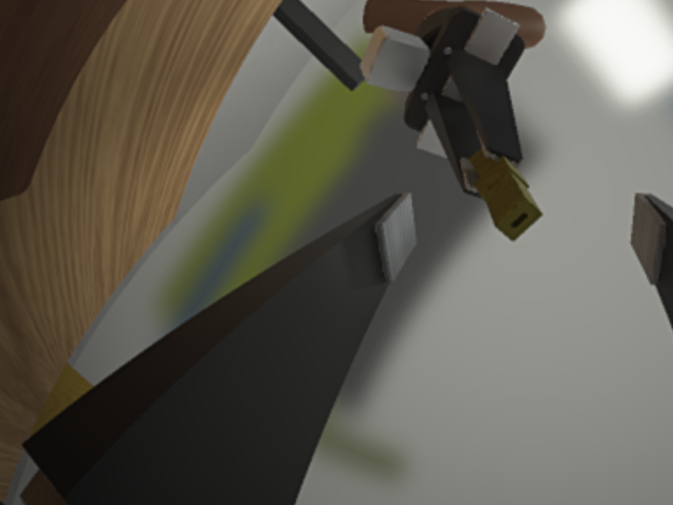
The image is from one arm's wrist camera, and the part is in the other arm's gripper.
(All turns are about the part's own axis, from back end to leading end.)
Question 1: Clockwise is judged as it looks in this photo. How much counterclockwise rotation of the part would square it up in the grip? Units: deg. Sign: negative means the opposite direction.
20
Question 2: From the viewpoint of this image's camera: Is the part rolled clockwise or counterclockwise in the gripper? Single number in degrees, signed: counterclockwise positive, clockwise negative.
-20
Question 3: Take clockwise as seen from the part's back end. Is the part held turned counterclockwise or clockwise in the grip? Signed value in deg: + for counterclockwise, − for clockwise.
20
